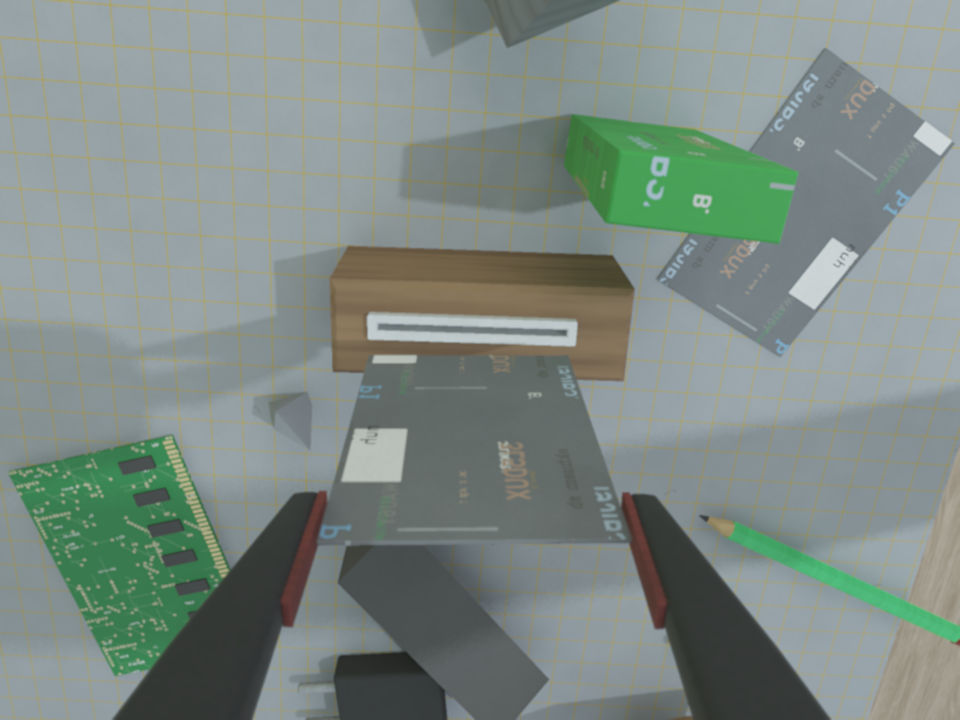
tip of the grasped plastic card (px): (468, 356)
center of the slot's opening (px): (472, 330)
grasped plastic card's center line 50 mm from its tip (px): (471, 443)
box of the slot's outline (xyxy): [377, 323, 567, 337]
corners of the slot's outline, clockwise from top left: (377, 323), (567, 330), (566, 337), (377, 331)
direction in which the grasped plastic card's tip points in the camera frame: [-0.02, -0.38, 0.93]
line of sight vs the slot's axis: 20°
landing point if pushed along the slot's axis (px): (468, 334)
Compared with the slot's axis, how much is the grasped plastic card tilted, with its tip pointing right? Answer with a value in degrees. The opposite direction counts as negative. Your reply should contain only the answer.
-1
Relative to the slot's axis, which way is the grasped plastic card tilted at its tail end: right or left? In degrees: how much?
right, 1°
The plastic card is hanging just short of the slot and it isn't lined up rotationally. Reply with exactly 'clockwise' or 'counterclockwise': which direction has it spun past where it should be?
counterclockwise
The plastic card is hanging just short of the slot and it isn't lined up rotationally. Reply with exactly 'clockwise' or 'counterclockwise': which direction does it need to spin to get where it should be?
clockwise
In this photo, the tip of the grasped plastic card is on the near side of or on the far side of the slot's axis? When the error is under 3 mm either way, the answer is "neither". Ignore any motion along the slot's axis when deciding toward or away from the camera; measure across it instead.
neither
